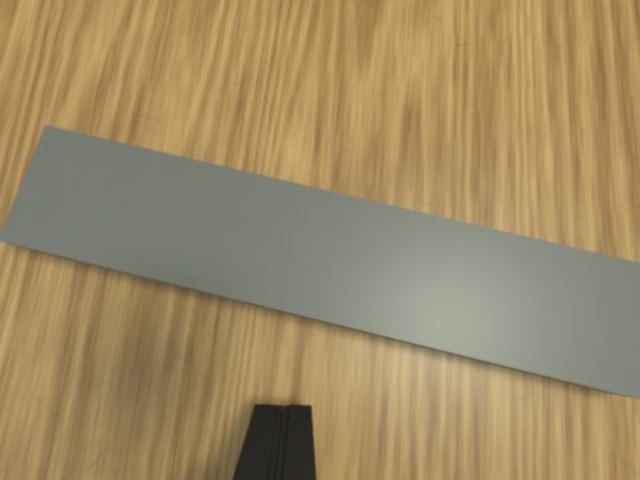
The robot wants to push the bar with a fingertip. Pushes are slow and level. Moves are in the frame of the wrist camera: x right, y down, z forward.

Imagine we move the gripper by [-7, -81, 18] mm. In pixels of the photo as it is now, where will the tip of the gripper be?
[267, 168]

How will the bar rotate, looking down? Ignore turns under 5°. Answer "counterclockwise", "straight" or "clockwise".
clockwise

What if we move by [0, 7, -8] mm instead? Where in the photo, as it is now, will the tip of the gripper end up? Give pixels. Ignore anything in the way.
[281, 468]
